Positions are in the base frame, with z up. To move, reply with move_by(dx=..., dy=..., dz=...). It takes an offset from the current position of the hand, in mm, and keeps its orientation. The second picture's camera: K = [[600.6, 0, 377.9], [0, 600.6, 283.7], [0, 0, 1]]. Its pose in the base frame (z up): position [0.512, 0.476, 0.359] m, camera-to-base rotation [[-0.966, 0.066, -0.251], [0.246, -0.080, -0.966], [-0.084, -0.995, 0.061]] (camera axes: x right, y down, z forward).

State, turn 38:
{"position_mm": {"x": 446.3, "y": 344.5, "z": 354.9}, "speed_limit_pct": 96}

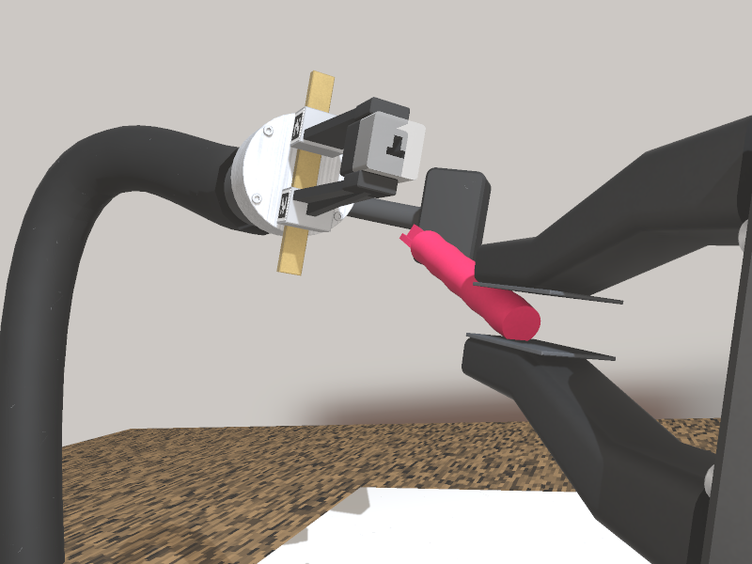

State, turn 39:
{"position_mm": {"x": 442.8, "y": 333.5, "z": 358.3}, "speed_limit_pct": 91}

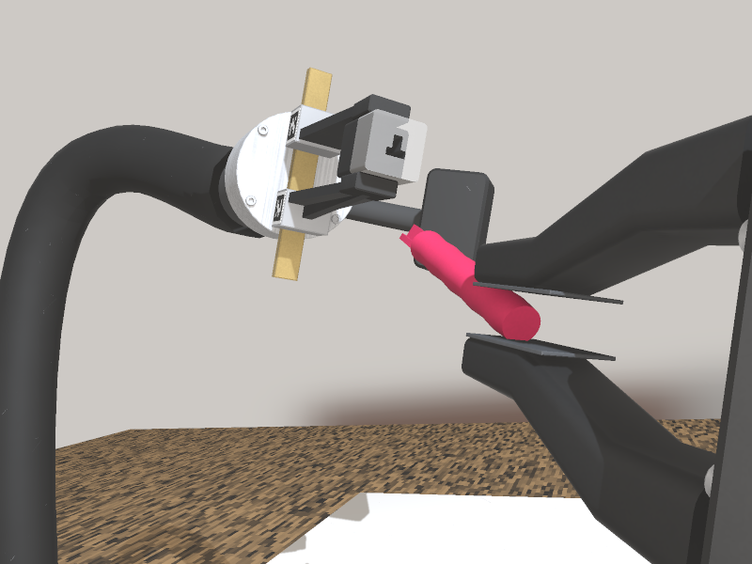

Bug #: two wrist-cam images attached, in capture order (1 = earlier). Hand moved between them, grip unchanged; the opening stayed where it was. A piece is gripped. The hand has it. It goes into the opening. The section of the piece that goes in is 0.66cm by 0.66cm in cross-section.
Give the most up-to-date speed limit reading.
91%

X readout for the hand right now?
442.8

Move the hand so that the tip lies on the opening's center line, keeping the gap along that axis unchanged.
move_by(dx=1.9, dy=4.8, dz=29.1)
